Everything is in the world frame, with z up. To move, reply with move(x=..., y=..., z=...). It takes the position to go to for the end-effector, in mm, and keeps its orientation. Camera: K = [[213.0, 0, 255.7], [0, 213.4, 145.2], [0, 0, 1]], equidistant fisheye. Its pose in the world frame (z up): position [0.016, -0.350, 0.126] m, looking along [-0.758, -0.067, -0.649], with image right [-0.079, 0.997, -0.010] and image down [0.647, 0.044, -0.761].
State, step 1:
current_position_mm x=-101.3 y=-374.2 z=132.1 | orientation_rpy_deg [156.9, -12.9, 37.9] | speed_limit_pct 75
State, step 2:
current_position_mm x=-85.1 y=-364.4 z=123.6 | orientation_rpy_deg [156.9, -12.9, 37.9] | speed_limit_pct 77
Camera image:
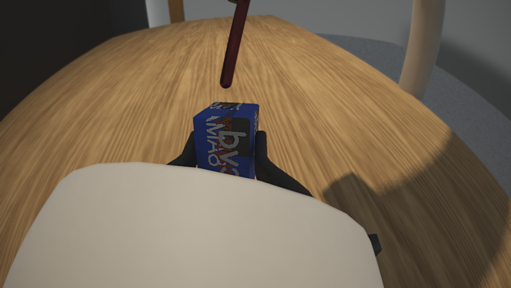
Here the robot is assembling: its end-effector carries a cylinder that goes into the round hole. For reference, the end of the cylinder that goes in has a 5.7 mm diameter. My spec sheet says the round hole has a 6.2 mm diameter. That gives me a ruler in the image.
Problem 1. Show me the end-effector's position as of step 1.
x=-101.3 y=-374.2 z=132.1
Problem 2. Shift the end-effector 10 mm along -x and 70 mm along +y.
move(x=-95.1, y=-294.4, z=123.6)
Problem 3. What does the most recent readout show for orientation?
[156.9, -12.9, 37.9]
